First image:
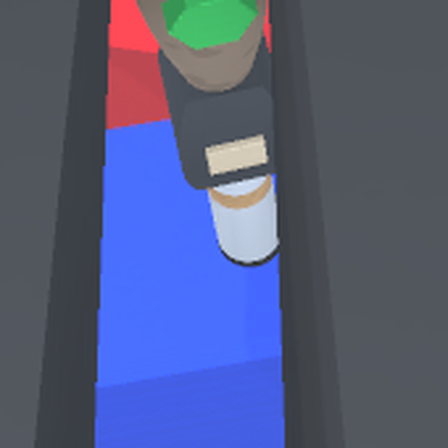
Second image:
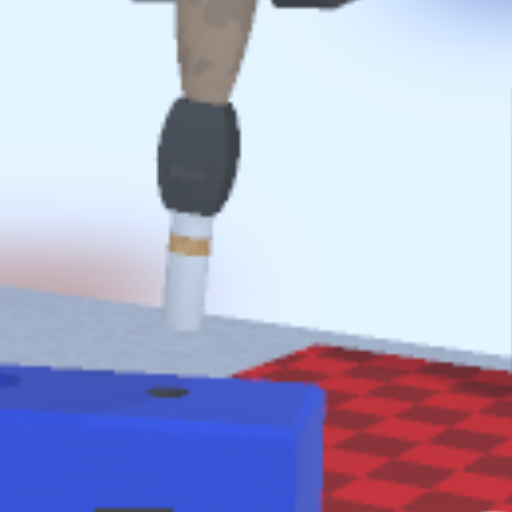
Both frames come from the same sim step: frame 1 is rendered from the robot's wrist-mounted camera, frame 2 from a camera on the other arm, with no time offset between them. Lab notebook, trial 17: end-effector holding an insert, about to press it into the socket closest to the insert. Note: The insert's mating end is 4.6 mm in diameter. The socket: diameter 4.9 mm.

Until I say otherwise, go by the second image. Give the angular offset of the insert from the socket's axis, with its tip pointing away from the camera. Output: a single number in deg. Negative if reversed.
1

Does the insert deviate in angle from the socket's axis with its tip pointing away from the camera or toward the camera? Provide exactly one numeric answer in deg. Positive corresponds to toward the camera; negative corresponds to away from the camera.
-1

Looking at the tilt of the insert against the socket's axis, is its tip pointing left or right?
Left

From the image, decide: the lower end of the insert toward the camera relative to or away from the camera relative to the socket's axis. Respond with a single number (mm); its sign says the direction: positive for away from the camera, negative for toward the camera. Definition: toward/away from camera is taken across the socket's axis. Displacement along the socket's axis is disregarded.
3.0

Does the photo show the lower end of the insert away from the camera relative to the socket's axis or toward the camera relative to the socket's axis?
Away
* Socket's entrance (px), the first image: [249, 239]
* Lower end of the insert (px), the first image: [249, 234]
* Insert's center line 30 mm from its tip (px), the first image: [207, 14]
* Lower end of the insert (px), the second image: [181, 326]
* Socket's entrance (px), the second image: [167, 392]
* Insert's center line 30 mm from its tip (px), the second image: [210, 47]
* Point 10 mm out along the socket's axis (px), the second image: [166, 303]
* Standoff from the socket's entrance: 6.9 mm
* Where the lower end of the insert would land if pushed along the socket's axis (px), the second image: [181, 385]
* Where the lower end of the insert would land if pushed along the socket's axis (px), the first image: [247, 279]
